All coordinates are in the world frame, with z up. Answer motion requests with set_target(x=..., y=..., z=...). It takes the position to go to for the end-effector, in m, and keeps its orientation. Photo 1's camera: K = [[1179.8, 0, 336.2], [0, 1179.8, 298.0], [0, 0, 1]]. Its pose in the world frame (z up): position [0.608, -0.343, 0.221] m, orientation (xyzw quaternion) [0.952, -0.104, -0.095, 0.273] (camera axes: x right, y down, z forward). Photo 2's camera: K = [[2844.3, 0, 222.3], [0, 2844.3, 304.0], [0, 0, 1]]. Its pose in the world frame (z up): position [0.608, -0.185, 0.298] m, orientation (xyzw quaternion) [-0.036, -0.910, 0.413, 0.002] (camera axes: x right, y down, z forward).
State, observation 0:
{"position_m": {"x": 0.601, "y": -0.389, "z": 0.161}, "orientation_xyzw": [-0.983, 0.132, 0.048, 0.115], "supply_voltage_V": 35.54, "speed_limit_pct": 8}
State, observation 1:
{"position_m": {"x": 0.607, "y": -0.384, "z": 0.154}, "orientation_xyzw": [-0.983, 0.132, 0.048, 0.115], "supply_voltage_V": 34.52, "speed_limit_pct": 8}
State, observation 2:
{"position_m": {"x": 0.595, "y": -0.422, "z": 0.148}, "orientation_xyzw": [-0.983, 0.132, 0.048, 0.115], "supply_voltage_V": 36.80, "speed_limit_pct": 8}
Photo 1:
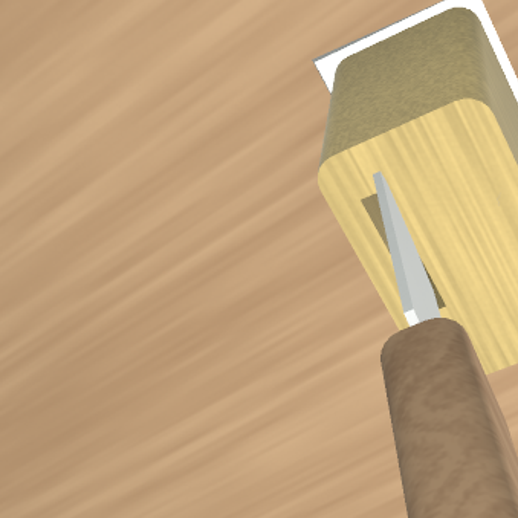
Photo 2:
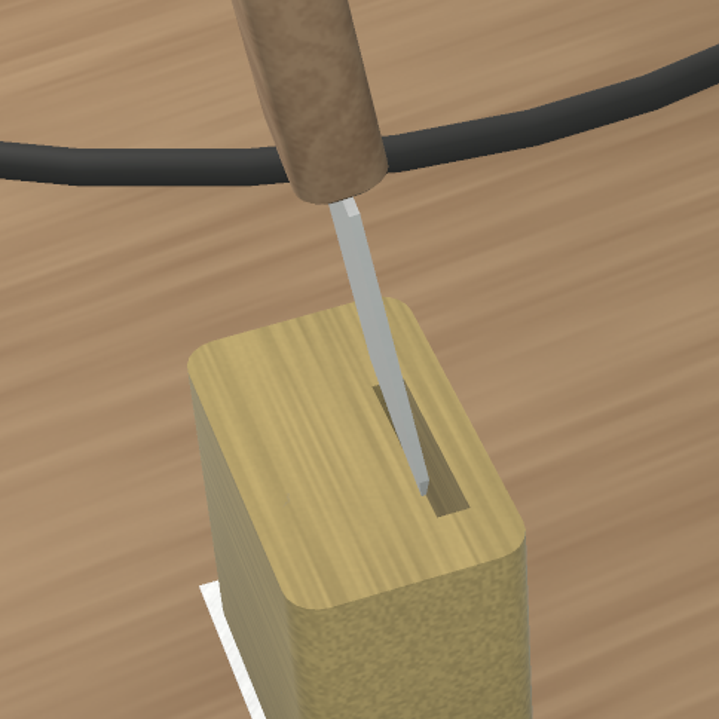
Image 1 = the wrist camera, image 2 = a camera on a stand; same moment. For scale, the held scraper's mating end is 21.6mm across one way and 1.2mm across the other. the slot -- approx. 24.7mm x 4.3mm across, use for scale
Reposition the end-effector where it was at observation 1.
set_target(x=0.607, y=-0.384, z=0.154)
